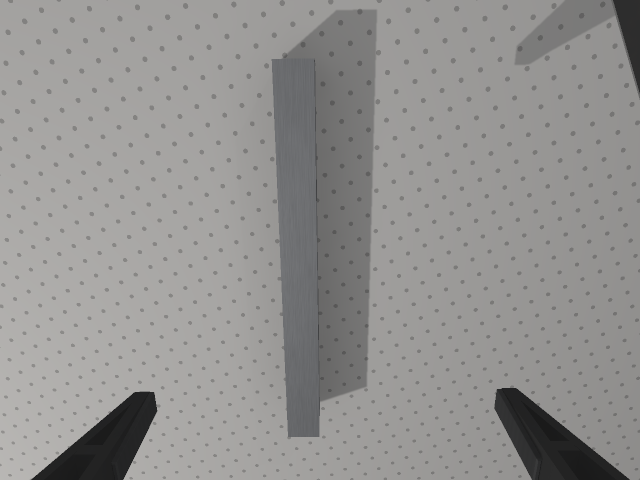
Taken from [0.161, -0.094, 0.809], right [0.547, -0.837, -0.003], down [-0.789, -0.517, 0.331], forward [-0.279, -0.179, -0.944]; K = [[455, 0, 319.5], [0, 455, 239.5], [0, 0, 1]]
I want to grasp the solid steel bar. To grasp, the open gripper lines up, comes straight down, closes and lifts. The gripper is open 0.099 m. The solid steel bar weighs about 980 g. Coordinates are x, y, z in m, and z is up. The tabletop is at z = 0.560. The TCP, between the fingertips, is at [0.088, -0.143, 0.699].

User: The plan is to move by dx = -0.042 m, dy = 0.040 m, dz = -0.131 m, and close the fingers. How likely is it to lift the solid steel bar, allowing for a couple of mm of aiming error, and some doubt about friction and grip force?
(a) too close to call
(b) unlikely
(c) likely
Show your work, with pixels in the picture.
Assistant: Open fingertips: [138, 268] and [310, 266]
Their height above the table: 0.008 m
Way in: a finger hits the solid steel bar at [309, 277].
Answer: b

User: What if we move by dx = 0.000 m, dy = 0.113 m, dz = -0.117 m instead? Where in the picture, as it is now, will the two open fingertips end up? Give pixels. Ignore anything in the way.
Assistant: [30, 138] and [231, 135]

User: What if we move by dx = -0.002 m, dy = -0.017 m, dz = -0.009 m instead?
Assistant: [210, 412] and [521, 409]

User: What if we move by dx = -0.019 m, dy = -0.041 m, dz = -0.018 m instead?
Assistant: [252, 455] and [529, 453]

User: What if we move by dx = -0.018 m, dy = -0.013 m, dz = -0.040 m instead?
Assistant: [200, 380] and [453, 378]
